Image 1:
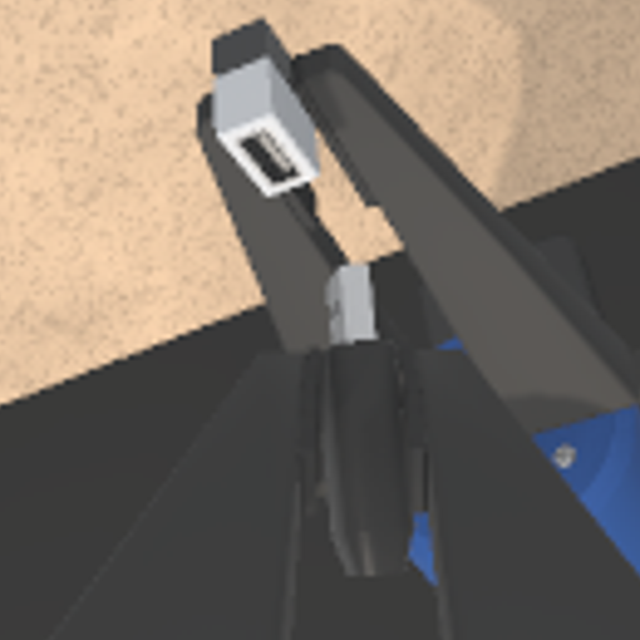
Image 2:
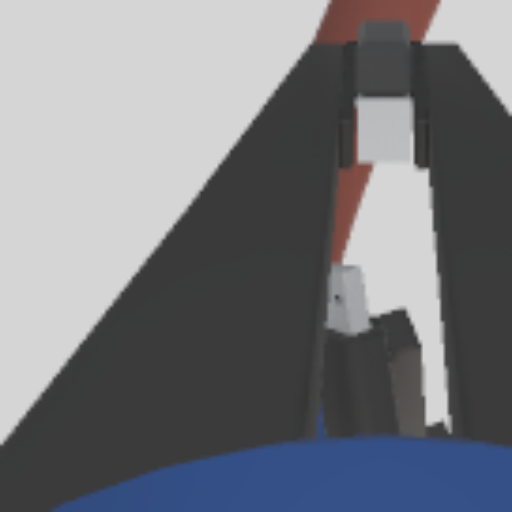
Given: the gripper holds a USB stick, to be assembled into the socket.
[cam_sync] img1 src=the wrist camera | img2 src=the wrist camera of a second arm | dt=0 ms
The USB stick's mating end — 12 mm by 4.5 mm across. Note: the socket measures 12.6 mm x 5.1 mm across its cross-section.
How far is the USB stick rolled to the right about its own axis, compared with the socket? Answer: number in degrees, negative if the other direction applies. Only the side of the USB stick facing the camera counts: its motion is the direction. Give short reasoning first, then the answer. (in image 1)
Across its tip, its midline runs from (332, 274) to (361, 273)
Matched to the socket, that would run from (333, 276) to (360, 271)
So it's rolled about 32° to the right
Final answer: 32
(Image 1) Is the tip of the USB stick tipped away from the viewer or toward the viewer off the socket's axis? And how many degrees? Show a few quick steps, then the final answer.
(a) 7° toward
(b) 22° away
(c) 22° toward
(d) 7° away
If it were straight, the USB stick would be seen about 54° from end-on
It's seen about 76° from end-on
Its tail end leans 76 - 54 = 22° away from the viewer, so its tip points toward the viewer
Final answer: c
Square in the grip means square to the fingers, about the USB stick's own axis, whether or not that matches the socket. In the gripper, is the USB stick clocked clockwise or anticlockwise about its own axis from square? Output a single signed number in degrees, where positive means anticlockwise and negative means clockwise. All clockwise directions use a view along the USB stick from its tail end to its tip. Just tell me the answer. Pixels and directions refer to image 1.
-11
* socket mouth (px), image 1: (269, 158)
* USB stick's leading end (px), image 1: (346, 273)
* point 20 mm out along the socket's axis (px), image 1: (278, 255)
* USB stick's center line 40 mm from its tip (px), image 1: (372, 541)
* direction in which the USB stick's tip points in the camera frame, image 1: [-0.09, -0.97, 0.22]
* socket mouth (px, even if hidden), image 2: (384, 145)
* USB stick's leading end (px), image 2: (338, 267)
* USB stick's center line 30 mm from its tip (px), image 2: (360, 423)
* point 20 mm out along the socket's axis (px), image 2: (384, 236)
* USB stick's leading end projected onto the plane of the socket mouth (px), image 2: (336, 154)
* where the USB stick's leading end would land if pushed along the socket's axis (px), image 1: (331, 154)
